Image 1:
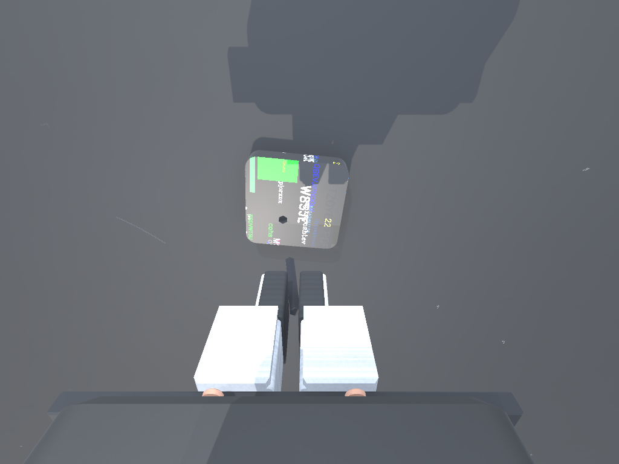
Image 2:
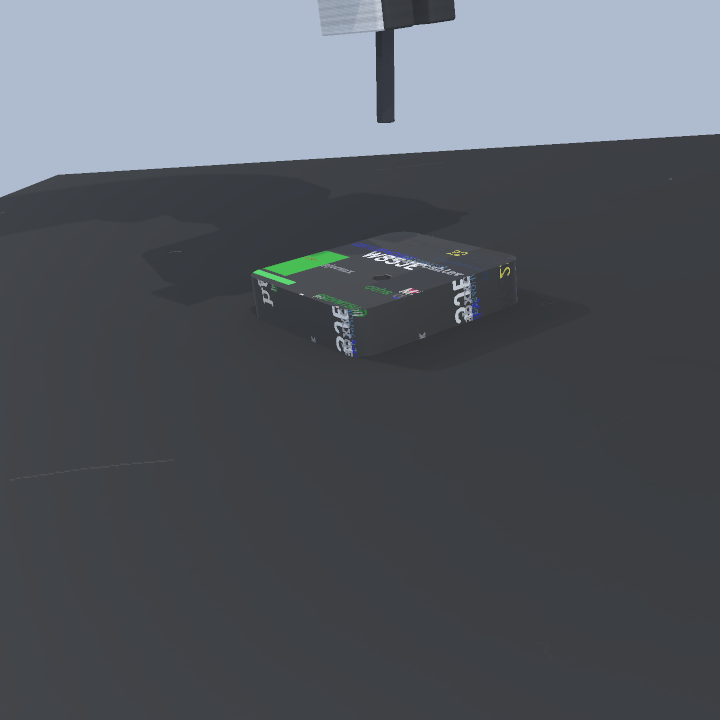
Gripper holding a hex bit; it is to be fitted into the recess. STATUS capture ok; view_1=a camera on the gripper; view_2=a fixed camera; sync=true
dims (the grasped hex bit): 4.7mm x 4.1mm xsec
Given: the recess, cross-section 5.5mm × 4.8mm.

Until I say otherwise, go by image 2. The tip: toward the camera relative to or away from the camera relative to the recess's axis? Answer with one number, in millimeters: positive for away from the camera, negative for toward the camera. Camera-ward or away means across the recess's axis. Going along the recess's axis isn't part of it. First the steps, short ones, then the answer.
Image 2: tip at (385, 122), recess at (381, 277)
Image 1: tip at (289, 260), recess at (282, 219)
Let g be the gap along the axis, d the offset away from image 2's camera, and s the offset to the right in image 2
s ≈ 5.0 mm
In image 2 it looks 39.3 mm out along the axis: 0.96 g + 0.28 d = 39.3
In image 1 it looks 19.2 mm out along the axis: 0.5 g - 0.74 d + 0.45 s = 19.2
Solving: g = 39.8 mm, d = 4.0 mm
=> +4.0
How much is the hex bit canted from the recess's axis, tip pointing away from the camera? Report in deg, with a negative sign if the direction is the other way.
-5
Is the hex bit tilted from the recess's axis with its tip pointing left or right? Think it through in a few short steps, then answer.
Tip at (385, 122)
20 mm back along its center line: (384, 40)
If it were straight, that would be at (378, 41)
The difference has a component of 6.8 px right
At about 4.0 px/mm, that's 6.8 / 4.0 = 1.7 mm
Its back end leans asin(1.7 / 20) = 5° that way, so its tip points left
=> Left
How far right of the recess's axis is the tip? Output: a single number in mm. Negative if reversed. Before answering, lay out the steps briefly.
Tip at (385, 122), recess at (381, 277)
Gap along the axis ≈ 39.9 mm
Pushed straight in, it lands at (399, 271)
Its miss has a component of 18.4 px right
Scale that way ≈ 3.71 px/mm
Offset = 18.4 / 3.71 = 5.0 mm
=> +5.0
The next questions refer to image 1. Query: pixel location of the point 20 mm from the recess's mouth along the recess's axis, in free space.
(280, 237)
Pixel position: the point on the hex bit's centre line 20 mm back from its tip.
(292, 288)
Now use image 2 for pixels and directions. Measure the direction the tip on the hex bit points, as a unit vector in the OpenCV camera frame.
[0.02, 0.96, 0.29]
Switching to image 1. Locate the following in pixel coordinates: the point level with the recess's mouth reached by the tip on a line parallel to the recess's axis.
(293, 220)
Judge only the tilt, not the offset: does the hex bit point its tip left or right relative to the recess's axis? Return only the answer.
Left
